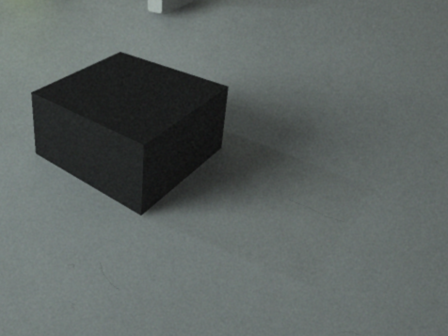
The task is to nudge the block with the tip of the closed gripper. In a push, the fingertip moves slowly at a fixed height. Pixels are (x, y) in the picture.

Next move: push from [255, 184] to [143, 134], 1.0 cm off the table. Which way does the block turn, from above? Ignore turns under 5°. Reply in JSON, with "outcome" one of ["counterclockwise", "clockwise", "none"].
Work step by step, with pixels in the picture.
In the picture, it goes mostly left.
The center of mass is at [129, 121]. Projected to the push's height, it's at [129, 126].
The push's line passes through the center of mass.
Pushing left, through the center of mass, slides it with almost no turn.
Answer: {"outcome": "none"}
